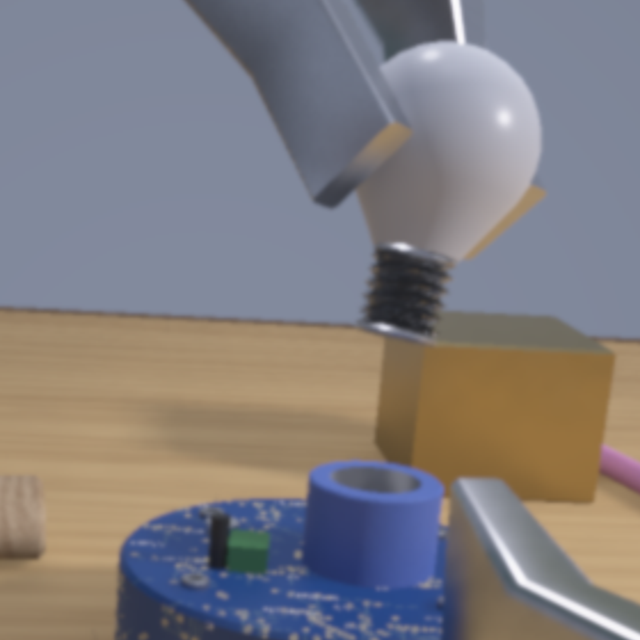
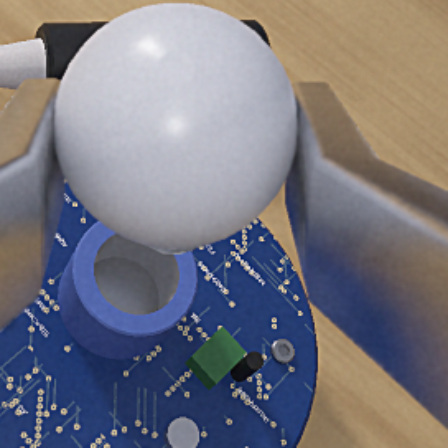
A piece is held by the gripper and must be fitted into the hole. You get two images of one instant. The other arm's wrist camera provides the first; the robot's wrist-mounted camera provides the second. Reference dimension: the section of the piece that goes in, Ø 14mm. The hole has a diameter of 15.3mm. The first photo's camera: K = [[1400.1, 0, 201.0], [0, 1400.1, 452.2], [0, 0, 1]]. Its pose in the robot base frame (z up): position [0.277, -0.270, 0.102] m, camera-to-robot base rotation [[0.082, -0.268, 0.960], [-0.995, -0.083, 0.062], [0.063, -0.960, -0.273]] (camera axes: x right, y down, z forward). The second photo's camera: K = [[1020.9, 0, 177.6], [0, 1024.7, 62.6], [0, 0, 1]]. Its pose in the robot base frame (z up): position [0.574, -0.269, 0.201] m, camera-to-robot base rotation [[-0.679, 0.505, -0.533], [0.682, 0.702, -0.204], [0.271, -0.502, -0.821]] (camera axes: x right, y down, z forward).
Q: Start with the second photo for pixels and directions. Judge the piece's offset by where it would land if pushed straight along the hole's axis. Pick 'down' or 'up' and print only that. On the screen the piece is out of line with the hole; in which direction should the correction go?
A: down
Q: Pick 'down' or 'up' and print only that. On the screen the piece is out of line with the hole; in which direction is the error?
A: up
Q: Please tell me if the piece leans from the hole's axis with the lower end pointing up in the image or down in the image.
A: Up
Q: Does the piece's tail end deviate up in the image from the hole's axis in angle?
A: No
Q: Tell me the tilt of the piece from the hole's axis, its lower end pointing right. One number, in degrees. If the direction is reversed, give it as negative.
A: 15
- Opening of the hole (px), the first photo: (375, 479)
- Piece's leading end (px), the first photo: (394, 338)
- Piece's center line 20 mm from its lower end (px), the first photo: (424, 216)
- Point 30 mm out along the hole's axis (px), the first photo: (394, 301)
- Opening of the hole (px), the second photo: (136, 271)
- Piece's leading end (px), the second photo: (174, 212)
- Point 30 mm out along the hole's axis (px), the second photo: (184, 203)
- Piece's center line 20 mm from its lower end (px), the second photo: (175, 161)
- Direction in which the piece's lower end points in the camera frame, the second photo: [-0.01, 0.48, 0.88]
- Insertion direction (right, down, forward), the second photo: [-0.27, 0.50, 0.82]
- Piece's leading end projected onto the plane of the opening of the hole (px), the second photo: (137, 265)
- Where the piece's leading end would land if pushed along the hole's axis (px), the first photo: (380, 481)
